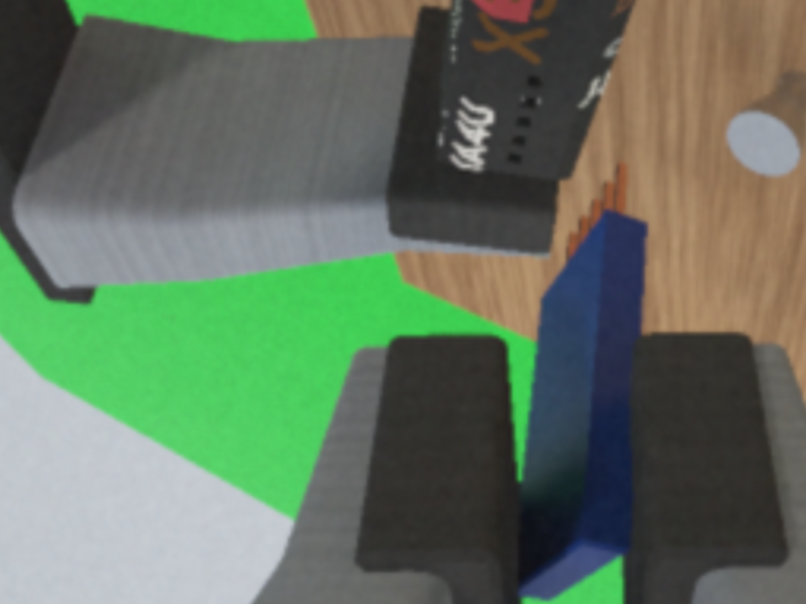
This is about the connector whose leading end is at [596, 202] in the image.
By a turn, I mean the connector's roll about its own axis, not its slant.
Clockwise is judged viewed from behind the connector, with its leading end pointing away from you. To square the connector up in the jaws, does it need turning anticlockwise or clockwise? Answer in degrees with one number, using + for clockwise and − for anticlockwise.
-23
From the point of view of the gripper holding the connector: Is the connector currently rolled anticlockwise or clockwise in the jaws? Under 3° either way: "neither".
clockwise
